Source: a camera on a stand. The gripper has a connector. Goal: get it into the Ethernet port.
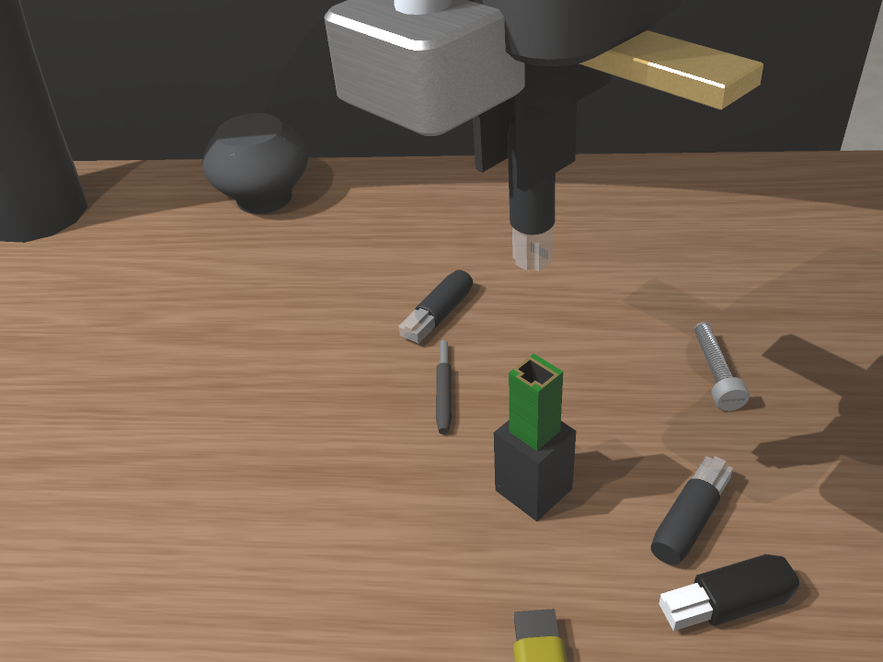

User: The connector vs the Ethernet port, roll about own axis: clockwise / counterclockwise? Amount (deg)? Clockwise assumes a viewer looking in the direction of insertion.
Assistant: 1° clockwise

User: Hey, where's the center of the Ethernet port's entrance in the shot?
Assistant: (535, 372)

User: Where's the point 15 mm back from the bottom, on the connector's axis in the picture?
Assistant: (532, 223)

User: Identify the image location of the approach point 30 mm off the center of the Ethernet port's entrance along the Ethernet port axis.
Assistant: (537, 310)

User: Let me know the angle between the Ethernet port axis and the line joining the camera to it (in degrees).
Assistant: 45

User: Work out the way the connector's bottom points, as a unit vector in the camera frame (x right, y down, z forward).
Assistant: [0.07, 0.76, 0.65]

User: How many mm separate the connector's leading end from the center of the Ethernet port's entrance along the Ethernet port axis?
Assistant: 50 mm

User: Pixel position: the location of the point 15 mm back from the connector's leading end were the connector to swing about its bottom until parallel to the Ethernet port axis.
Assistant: (533, 223)

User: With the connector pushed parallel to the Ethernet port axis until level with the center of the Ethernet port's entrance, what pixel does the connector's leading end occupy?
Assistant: (531, 368)
